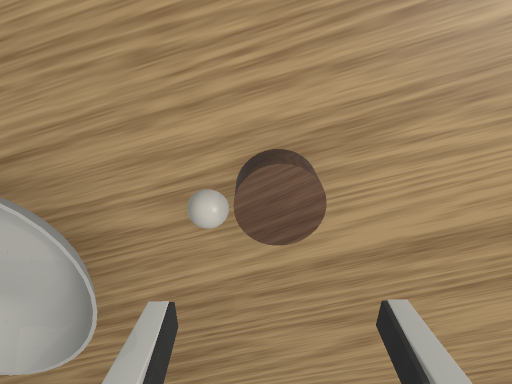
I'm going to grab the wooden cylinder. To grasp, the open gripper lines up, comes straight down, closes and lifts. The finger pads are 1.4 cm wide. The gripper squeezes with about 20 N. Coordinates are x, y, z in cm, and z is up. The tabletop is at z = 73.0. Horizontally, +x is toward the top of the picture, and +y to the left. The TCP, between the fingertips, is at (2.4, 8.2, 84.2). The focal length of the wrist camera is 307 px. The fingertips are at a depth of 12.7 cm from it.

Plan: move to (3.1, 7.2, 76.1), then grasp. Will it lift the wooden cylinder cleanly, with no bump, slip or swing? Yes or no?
No

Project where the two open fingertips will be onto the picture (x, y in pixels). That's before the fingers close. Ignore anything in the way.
(219, 205) and (349, 205)

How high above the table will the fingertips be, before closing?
3.1 cm

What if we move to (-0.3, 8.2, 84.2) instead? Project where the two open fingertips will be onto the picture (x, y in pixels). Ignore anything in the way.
(183, 357) and (367, 356)

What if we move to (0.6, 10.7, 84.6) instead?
(121, 352) and (316, 351)

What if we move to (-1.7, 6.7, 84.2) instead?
(218, 376) and (393, 374)
